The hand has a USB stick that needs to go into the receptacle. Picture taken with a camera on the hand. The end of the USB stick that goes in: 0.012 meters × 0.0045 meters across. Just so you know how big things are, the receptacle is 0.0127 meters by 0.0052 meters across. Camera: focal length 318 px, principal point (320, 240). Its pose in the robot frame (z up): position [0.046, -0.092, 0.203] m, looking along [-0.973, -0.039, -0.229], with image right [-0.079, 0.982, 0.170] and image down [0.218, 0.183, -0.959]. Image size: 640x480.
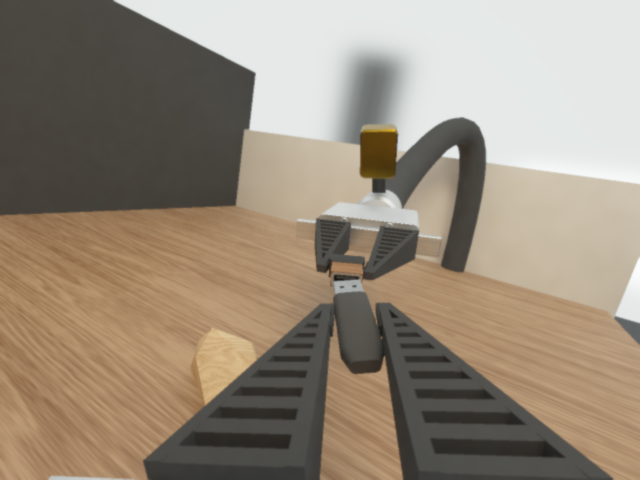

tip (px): (346, 284)
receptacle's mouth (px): (346, 280)
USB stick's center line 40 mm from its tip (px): (360, 344)
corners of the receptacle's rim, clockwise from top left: (333, 274), (359, 276), (358, 286), (333, 283)
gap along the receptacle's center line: 13.8 mm
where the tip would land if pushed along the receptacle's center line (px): (347, 273)

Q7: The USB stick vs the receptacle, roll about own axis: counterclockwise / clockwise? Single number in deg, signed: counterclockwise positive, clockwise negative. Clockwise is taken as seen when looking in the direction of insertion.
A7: 7

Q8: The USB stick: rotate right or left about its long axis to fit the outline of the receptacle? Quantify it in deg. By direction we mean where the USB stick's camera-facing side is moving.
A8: right, 7 deg

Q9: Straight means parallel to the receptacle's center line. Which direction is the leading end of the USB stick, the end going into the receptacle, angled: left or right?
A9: left

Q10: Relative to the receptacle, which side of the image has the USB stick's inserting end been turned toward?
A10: Left

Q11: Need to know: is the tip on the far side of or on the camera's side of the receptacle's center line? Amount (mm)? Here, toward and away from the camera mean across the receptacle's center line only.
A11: camera's side, 3.7 mm

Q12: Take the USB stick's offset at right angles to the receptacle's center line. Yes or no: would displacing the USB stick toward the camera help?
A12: No

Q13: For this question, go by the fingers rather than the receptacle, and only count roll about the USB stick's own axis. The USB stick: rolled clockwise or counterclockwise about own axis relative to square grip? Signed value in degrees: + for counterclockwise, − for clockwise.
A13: 0

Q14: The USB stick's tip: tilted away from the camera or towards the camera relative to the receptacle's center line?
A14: towards

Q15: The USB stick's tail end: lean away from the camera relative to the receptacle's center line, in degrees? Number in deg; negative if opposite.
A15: 6

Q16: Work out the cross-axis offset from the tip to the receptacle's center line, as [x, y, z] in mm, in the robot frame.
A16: [-0.2, 0.3, -3.6]

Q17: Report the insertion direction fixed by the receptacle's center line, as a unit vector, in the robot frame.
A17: [-1.00, 0.00, 0.06]
